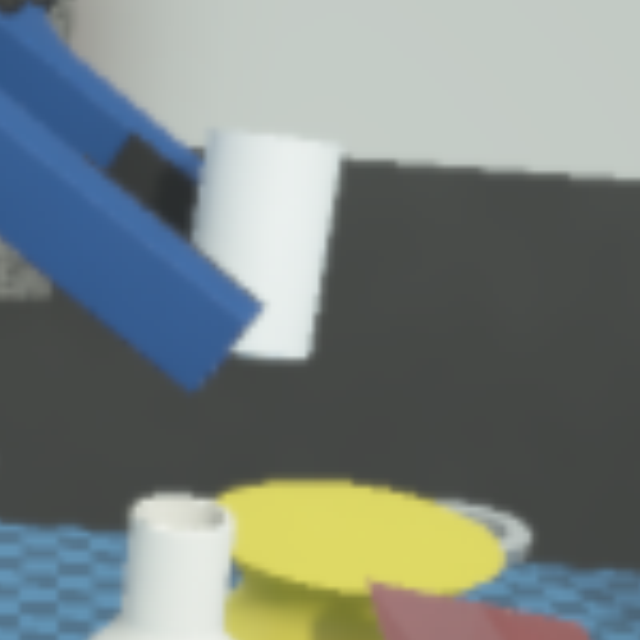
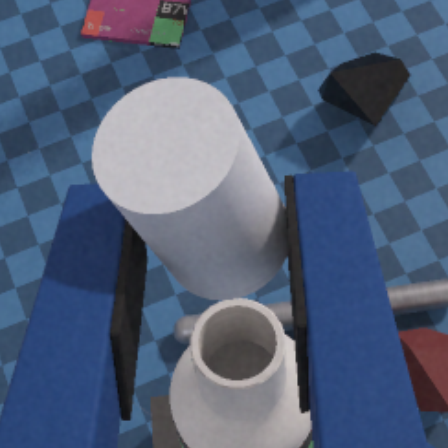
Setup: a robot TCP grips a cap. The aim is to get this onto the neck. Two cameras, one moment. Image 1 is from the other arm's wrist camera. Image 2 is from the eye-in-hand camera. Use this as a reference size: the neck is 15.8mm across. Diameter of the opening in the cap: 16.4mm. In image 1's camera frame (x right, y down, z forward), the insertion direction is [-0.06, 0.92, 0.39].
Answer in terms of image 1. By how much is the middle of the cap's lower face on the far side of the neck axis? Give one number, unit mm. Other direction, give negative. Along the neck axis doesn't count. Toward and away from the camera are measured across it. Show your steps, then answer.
Image 1: bottom at (242, 349), neck at (183, 513)
Image 2: bottom at (228, 239), neck at (237, 342)
Let g be the gap along the axis, d the offset away from image 1's camera, and s the offset to the right in image 1
s ≈ 5.7 mm
In image 1 it looks 25.0 mm out along the axis: 0.94 g + 0.35 d = 25.0
In image 2 it looks 0.4 mm across the axis (right is positive): -0.98 d - 0.18 s = 0.4
Solving: g = 27.1 mm, d = -1.5 mm
Final answer: -1.5
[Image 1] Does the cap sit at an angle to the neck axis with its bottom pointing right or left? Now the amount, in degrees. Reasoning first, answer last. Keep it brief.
Bottom at (242, 349)
30 mm back along its center line: (274, 142)
If it were straight, that would be at (267, 145)
The difference has a component of 7.0 px right
At about 7.06 px/mm, that's 7.0 / 7.06 = 1.0 mm
Its back end leans asin(1.0 / 30) = 2° that way, so its bottom points left
Final answer: left, 2 degrees
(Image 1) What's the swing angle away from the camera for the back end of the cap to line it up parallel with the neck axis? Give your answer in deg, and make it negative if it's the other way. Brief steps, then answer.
If it were straight, the cap would be seen about 74° from end-on
It's seen about 86° from end-on
Its back end leans 86 - 74 = 12° away from the camera, so its bottom points towards the camera
Final answer: -12
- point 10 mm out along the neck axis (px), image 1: (190, 452)
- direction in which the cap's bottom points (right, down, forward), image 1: [-0.13, 0.97, 0.20]
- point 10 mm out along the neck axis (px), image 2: (234, 320)
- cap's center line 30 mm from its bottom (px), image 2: (166, 146)
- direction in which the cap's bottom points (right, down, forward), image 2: [0.26, 0.47, 0.84]
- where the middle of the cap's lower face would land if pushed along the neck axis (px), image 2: (236, 309)
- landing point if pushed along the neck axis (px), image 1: (220, 521)
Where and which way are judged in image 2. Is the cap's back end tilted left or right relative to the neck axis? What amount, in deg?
left, 12 degrees
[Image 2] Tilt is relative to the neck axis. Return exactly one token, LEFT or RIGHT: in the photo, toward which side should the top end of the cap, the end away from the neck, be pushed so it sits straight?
RIGHT
